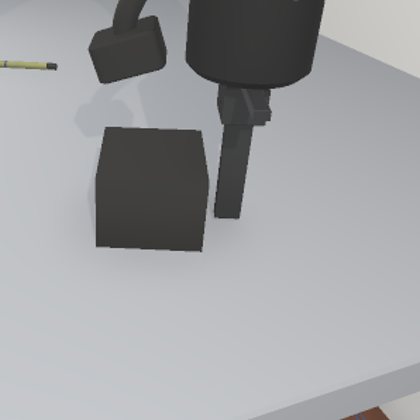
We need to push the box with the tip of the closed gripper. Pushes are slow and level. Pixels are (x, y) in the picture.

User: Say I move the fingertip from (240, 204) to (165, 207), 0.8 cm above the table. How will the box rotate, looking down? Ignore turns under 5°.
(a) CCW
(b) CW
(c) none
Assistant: c

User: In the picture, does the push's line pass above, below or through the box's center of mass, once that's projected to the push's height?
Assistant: Through it

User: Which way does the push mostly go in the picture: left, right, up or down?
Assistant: left
